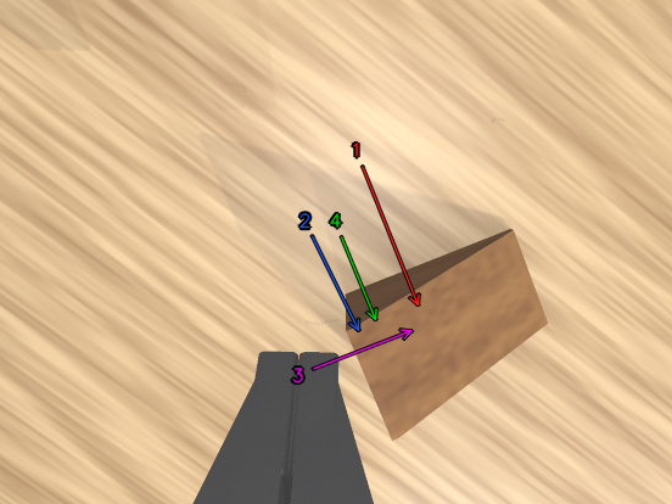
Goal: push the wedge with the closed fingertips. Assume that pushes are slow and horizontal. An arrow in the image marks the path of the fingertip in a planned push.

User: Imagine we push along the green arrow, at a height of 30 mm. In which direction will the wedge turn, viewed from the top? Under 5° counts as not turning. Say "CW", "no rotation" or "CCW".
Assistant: CCW
